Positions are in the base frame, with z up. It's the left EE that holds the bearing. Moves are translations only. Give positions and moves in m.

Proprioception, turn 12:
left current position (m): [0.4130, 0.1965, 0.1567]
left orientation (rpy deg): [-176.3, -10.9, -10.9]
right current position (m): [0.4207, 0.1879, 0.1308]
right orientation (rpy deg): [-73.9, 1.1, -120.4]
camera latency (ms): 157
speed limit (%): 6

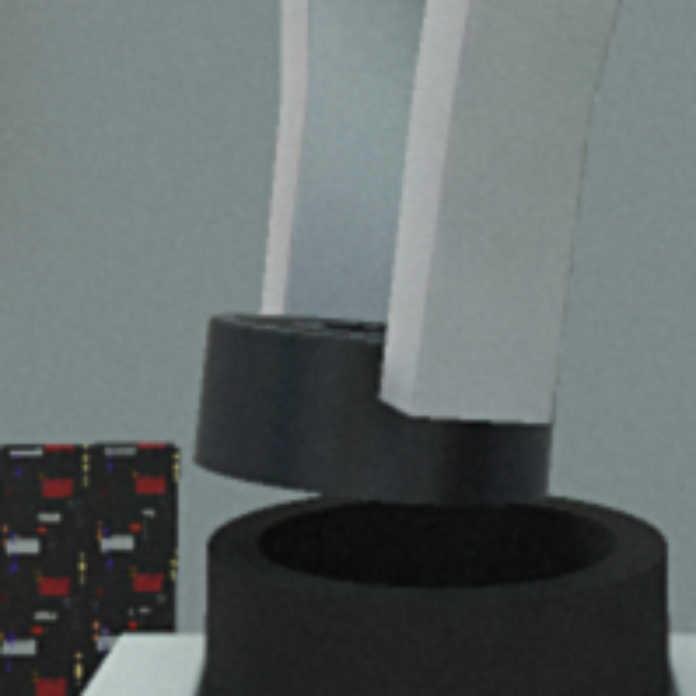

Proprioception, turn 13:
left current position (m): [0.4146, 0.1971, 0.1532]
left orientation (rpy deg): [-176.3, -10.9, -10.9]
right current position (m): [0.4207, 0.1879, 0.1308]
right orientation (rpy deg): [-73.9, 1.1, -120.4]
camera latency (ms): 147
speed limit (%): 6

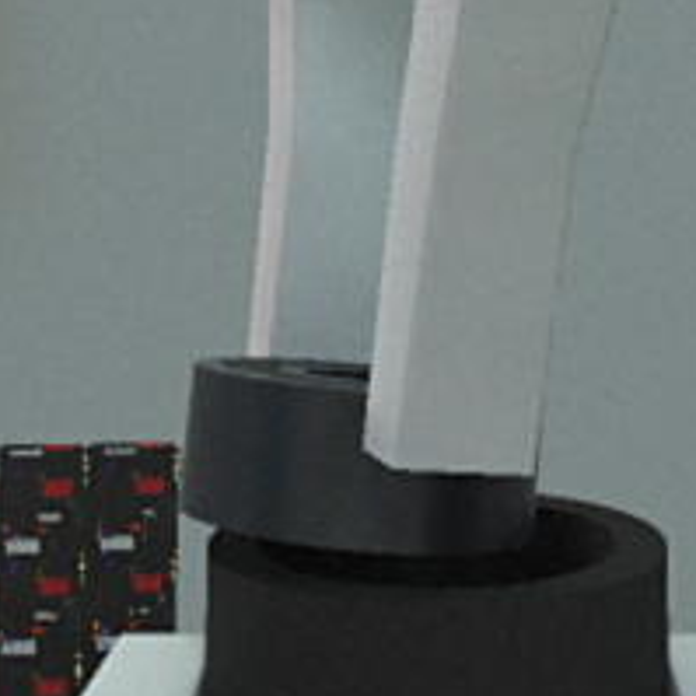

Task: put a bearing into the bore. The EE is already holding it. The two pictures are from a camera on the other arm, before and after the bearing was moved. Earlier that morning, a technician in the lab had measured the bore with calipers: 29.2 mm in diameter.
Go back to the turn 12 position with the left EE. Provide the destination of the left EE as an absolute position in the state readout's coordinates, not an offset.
[0.4130, 0.1965, 0.1567]
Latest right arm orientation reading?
[-73.9, 1.1, -120.4]
